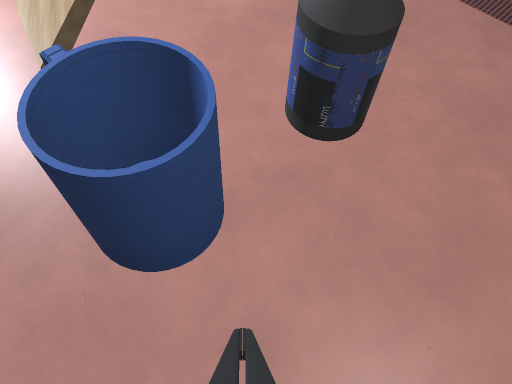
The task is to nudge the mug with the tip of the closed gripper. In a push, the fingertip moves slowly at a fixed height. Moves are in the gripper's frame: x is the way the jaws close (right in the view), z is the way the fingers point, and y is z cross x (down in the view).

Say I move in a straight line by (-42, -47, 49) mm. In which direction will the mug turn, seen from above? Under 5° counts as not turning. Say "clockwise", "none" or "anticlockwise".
none

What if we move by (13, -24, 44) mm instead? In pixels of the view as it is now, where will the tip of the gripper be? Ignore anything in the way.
(267, 248)

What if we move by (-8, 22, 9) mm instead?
(227, 361)
